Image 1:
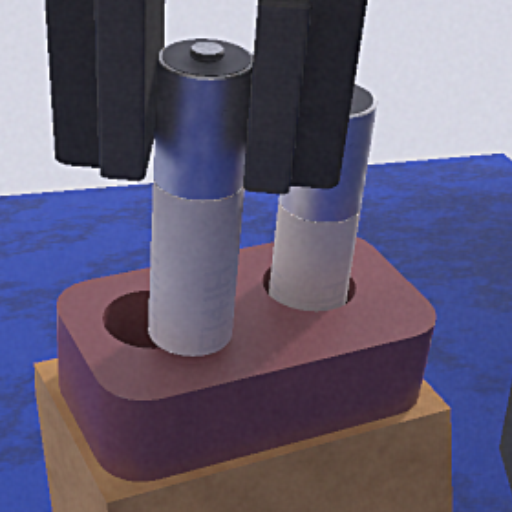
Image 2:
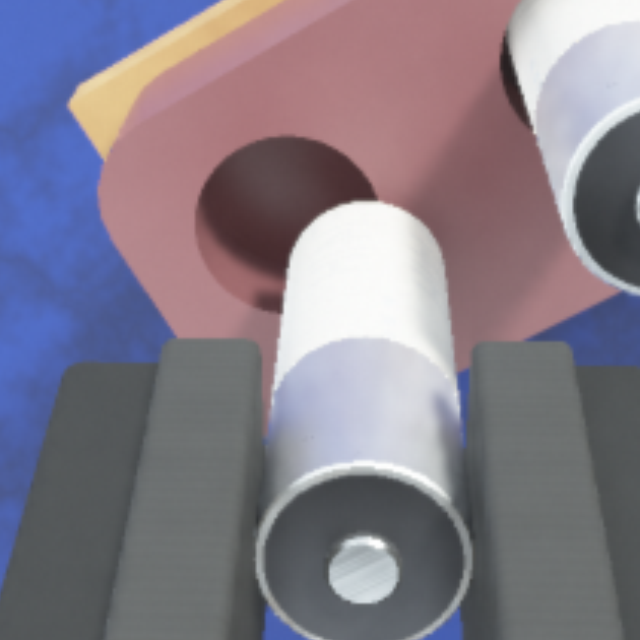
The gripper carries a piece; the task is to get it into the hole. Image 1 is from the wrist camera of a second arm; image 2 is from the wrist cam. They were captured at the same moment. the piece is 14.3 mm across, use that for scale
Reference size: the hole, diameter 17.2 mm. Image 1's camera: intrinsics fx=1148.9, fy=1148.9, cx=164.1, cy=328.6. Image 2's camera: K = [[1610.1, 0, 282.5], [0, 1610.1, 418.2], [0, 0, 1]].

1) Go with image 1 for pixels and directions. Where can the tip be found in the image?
[190, 332]

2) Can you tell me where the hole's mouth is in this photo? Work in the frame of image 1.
[151, 318]

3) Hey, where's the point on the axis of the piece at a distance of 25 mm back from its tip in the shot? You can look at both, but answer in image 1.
[197, 205]

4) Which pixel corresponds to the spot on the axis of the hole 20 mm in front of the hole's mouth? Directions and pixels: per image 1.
[155, 220]

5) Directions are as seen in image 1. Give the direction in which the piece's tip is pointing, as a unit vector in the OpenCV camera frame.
[-0.03, 0.80, 0.60]

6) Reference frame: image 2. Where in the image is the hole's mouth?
[288, 227]

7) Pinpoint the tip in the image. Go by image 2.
[366, 275]

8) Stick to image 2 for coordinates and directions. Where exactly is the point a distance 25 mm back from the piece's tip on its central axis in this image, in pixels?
[365, 393]

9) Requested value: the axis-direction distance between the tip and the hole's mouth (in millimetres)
1.1 mm

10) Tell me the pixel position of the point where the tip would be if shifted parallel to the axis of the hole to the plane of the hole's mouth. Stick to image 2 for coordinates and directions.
[366, 270]

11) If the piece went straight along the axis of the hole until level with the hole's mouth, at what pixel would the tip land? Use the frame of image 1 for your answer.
[189, 337]

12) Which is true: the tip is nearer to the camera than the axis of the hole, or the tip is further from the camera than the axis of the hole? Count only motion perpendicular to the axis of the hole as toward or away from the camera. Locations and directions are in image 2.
Further

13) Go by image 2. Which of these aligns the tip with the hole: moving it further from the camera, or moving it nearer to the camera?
Nearer

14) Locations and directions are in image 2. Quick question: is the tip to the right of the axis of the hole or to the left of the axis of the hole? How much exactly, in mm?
Right, 7.4 mm

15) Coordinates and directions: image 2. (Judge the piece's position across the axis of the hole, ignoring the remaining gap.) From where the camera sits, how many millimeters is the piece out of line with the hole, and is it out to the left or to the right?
7.4 mm, to the right

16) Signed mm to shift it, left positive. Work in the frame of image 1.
6.7 mm

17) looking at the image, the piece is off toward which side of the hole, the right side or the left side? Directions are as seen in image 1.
the right side
